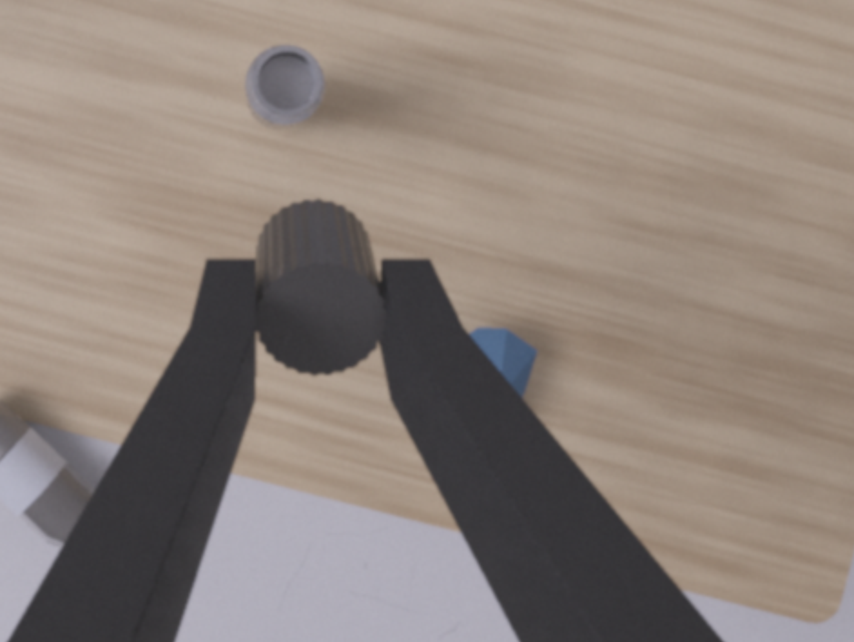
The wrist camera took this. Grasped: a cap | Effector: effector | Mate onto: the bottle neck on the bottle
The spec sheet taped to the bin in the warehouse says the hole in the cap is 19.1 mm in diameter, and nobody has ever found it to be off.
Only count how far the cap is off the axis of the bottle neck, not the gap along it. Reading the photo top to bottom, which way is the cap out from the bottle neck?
Toward the bottom
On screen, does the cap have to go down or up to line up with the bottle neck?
Up
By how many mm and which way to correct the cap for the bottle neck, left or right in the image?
4 mm left
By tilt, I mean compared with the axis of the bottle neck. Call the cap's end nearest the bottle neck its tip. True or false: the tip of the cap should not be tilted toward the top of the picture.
True
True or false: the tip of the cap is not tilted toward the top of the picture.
False
